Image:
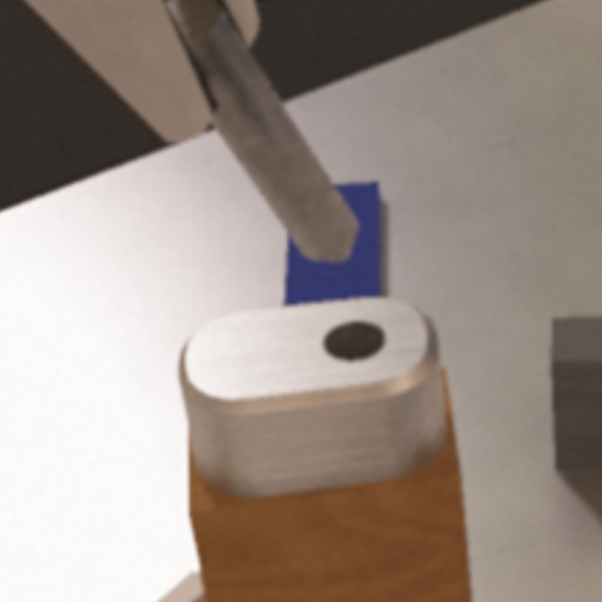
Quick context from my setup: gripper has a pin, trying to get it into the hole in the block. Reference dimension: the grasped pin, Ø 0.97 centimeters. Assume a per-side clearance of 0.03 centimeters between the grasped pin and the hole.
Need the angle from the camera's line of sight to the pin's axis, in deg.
42 degrees

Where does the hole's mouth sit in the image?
(354, 340)

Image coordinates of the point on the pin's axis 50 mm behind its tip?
(203, 47)

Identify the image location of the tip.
(341, 255)

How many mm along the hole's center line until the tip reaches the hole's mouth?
18 mm

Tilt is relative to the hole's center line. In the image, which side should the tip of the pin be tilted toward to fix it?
Left

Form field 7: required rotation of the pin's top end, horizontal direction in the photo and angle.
Right, 17°

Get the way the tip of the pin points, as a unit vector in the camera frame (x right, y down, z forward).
[0.18, 0.54, 0.82]

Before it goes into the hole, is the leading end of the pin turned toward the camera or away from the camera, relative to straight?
away

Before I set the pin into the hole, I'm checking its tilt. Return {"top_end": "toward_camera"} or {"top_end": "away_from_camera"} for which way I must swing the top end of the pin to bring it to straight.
{"top_end": "away_from_camera"}

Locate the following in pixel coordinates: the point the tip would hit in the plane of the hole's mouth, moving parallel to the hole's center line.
(353, 341)

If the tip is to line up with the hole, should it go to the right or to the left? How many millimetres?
0 mm
